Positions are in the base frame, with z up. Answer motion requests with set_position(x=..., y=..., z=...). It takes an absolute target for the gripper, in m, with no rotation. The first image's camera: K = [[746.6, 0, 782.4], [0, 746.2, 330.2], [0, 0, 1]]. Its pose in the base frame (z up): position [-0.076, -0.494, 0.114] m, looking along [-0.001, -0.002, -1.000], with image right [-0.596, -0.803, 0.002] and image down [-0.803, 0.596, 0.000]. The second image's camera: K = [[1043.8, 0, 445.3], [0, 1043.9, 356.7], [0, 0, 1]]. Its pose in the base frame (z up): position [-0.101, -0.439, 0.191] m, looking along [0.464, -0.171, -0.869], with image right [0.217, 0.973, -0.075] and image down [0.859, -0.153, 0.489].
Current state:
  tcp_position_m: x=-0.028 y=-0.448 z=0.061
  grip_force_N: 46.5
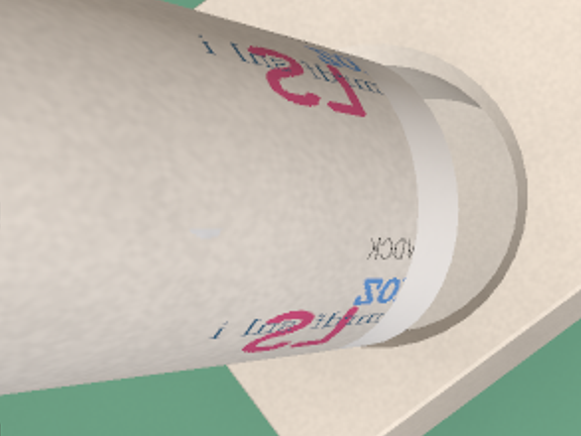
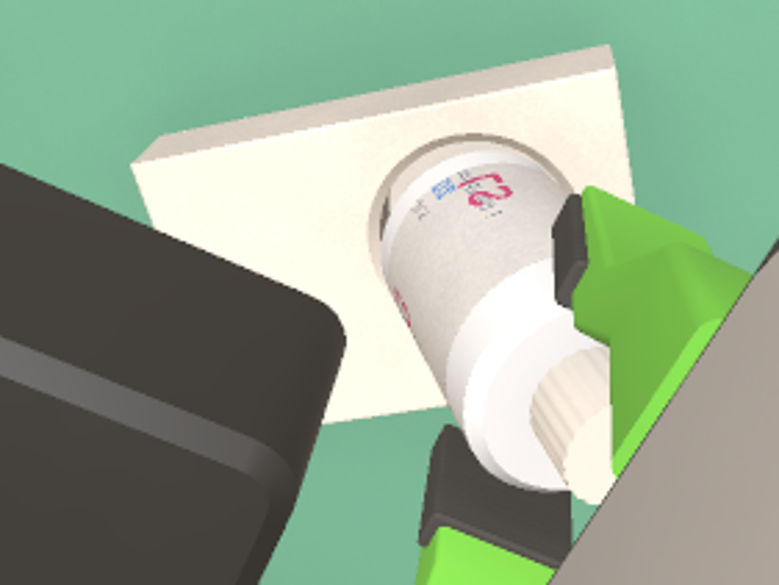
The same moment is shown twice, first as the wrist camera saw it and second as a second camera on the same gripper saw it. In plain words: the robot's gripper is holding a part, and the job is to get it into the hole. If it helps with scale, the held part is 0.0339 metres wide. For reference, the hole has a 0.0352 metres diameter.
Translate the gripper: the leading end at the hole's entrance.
set_position(x=-0.026, y=-0.448, z=0.055)
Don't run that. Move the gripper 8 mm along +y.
set_position(x=-0.028, y=-0.440, z=0.061)
